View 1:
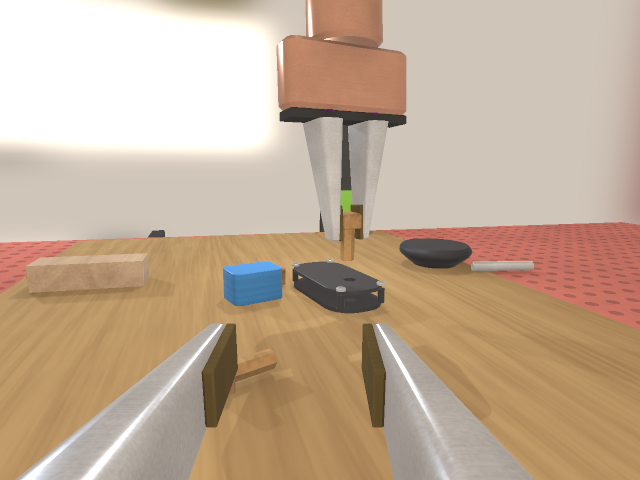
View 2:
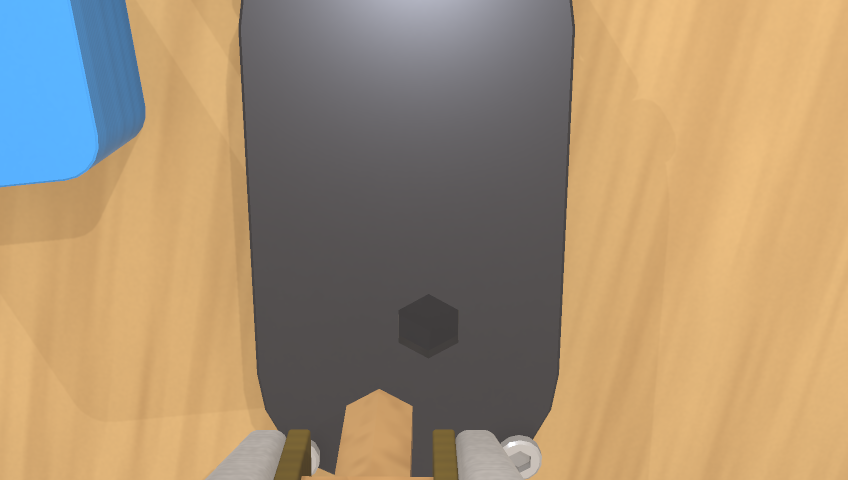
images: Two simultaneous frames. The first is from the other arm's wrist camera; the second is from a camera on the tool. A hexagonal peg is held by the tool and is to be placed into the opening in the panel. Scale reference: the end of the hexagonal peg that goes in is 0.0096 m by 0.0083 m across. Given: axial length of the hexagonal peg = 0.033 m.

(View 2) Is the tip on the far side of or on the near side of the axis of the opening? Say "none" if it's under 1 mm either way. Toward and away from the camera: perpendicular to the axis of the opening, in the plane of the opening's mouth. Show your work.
View 2: tip at (379, 423), opening at (428, 326)
View 1: tip at (347, 259), opening at (349, 279)
Let g be the gap along the axis, d the offset away from view 2's camera, and s the offset to the right in view 2
s ≈ -6.1 mm
In view 2 it looks 12.0 mm out along the axis: 0.38 g + 0.92 d + 0.05 s = 12.0
In view 1 it looks 13.9 mm out along the axis: 0.96 g - 0.24 d + 0.13 s = 13.9
Solving: g = 16.9 mm, d = 6.4 mm
So: far side
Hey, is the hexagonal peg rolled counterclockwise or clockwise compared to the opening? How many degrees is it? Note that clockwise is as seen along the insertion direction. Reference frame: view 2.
0 deg
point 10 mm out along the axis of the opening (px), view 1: (350, 266)
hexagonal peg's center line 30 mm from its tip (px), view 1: (348, 217)
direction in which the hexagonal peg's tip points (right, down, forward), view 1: [-0.01, 0.98, 0.20]
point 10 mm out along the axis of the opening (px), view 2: (429, 355)
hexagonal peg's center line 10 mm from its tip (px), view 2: (375, 465)
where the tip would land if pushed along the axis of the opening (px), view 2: (384, 366)
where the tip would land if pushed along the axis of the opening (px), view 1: (346, 282)
